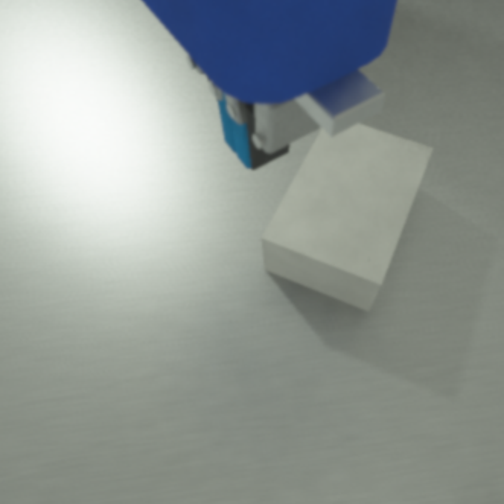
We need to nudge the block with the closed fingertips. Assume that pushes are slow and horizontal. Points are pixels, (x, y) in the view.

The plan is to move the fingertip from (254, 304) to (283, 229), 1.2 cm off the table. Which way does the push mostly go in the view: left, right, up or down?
up

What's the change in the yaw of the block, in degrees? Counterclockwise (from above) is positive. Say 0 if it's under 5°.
-27
